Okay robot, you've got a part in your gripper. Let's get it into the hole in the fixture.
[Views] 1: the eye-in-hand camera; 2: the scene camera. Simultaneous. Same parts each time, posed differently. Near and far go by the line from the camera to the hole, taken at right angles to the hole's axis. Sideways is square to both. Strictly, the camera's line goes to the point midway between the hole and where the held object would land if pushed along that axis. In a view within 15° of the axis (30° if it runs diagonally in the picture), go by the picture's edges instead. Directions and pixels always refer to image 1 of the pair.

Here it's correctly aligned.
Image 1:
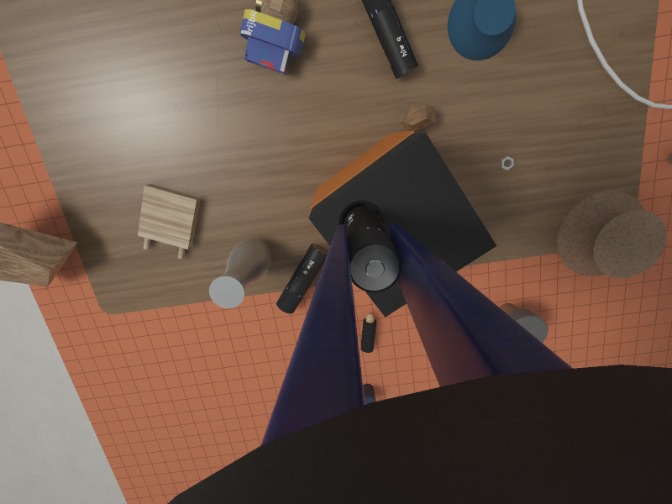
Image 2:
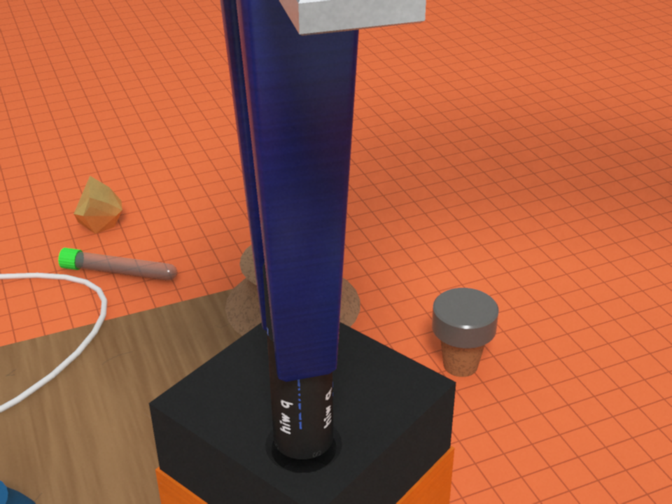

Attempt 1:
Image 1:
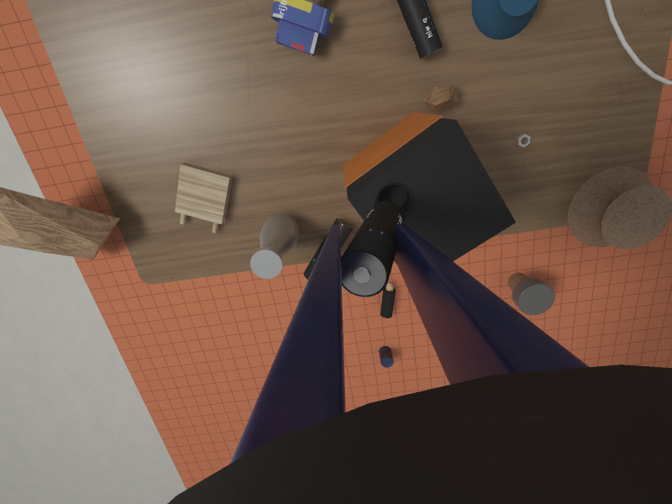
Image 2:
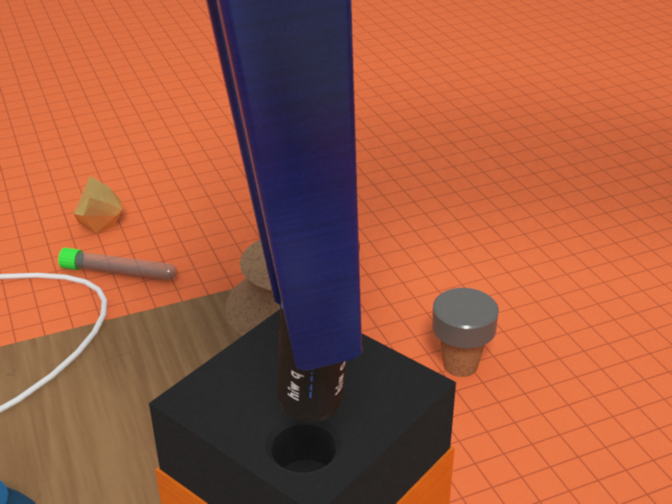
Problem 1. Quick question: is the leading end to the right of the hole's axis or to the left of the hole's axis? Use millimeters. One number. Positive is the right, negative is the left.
-8
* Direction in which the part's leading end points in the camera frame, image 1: [0.26, -0.37, 0.89]
